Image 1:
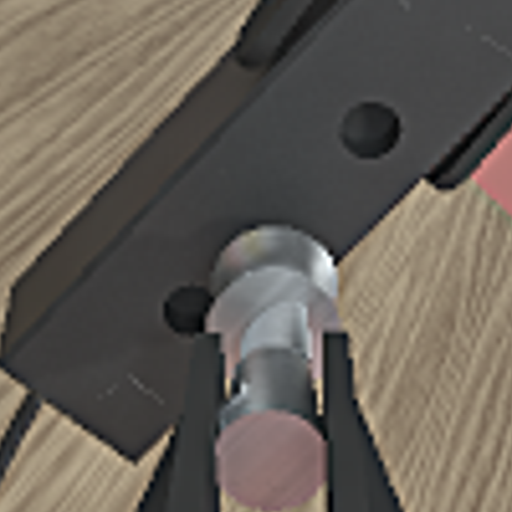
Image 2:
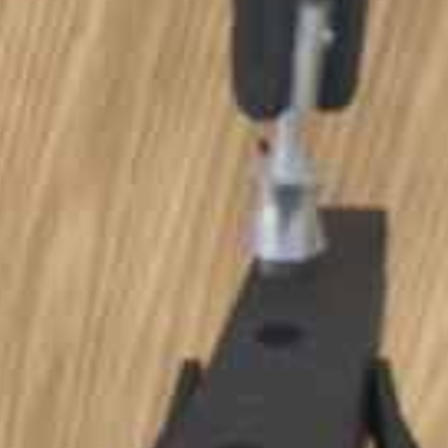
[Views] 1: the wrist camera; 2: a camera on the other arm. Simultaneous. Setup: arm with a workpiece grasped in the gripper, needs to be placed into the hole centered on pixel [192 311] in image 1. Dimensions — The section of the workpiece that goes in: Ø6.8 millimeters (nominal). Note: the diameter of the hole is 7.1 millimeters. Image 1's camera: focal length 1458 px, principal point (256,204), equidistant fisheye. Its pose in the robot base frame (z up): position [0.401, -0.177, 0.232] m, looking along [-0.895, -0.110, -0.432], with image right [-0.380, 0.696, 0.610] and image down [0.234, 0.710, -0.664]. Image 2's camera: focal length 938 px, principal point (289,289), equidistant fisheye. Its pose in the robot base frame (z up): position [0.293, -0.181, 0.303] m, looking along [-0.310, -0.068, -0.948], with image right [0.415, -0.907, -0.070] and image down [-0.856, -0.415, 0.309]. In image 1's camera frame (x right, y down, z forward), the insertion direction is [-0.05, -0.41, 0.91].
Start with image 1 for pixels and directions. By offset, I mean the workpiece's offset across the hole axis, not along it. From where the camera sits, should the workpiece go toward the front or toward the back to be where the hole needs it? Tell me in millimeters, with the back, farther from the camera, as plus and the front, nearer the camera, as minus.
+6 mm
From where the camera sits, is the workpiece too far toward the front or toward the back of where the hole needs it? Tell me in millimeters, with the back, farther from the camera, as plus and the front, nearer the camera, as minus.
-6 mm
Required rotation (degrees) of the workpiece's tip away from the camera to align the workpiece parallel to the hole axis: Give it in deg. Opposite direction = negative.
-4
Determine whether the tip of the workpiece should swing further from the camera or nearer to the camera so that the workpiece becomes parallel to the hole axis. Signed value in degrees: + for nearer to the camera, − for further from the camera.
4
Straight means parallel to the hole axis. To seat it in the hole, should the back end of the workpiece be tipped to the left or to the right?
right
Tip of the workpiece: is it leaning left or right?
Right.
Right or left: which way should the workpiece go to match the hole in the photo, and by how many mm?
Left, 10 mm
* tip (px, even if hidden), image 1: (275,267)
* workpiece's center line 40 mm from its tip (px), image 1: (271,433)
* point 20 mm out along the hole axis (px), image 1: (194,397)
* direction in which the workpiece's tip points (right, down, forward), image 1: [0.02, -0.35, 0.94]
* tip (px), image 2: (279,270)
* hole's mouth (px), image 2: (307,249)
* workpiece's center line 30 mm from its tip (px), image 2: (291,97)
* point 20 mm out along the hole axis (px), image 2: (305,142)
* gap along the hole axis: 0.1 cm
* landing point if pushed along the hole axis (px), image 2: (279,276)
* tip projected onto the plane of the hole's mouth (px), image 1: (274,262)
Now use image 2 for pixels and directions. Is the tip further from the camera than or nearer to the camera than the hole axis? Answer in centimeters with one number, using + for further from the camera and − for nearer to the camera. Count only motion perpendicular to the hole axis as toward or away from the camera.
-1.1
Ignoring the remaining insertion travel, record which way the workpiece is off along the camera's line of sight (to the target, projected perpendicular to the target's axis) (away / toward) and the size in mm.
Toward, 11 mm
